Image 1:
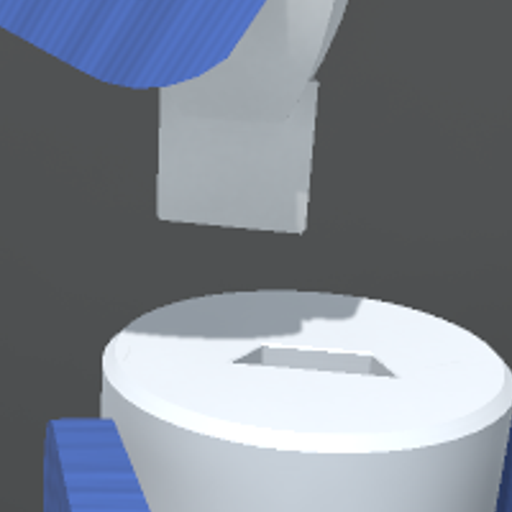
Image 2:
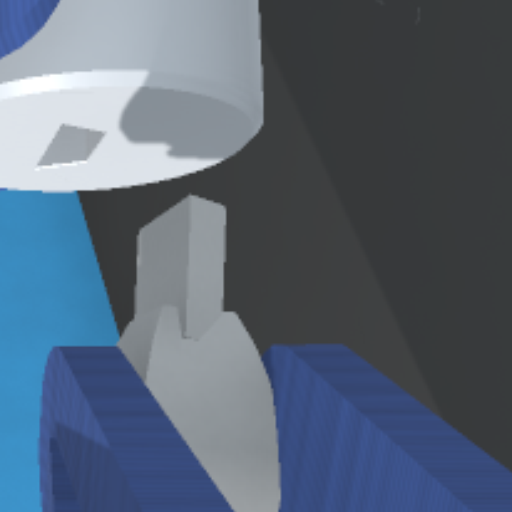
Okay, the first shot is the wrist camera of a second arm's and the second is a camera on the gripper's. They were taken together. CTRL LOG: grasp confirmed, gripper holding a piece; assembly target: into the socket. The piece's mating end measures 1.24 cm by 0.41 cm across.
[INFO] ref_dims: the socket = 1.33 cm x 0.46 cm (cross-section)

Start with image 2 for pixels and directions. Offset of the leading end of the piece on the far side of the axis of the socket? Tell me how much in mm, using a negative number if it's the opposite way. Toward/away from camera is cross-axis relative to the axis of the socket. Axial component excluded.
-6

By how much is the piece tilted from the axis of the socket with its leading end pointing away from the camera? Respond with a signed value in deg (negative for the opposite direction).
1

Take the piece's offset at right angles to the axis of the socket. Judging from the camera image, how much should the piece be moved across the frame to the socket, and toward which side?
10 mm toward the left

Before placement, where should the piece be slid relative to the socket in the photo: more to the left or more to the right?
It should be slid more to the left.

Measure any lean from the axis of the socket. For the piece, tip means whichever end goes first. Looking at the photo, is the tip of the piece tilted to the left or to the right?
To the right.

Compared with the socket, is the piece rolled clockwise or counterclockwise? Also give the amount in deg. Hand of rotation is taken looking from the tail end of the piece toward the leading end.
clockwise, 6°
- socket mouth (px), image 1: (315, 358)
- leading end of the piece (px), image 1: (234, 218)
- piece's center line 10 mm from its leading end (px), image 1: (241, 99)
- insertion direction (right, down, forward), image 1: [0.01, 0.89, 0.46]
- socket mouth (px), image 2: (72, 148)
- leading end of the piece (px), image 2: (184, 215)
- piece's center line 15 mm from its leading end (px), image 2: (178, 380)
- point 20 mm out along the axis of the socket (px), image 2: (79, 354)
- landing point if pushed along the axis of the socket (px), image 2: (181, 121)
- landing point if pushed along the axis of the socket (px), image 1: (227, 316)
